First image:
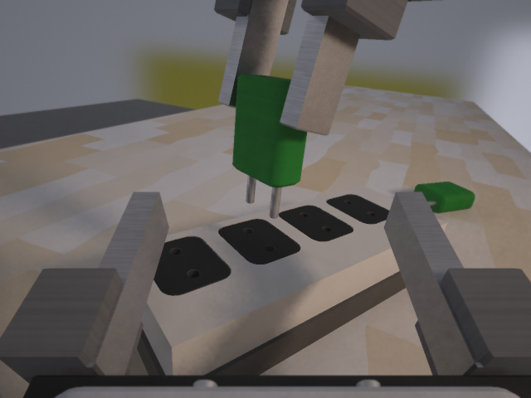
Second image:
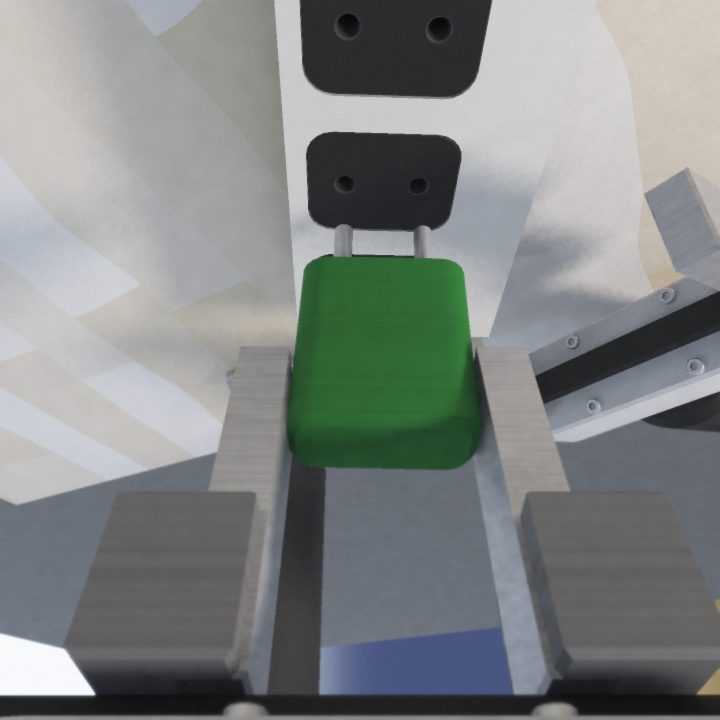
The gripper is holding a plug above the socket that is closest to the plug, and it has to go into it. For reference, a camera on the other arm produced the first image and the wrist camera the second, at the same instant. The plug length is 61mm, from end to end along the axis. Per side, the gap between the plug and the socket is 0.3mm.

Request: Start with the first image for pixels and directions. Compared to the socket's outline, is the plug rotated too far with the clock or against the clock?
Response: against

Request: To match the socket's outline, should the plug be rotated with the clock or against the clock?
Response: with

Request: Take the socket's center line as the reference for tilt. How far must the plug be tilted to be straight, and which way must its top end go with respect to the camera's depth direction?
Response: 2 degrees, top end toward the camera

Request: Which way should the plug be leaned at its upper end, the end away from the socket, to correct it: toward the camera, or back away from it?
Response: Toward the camera
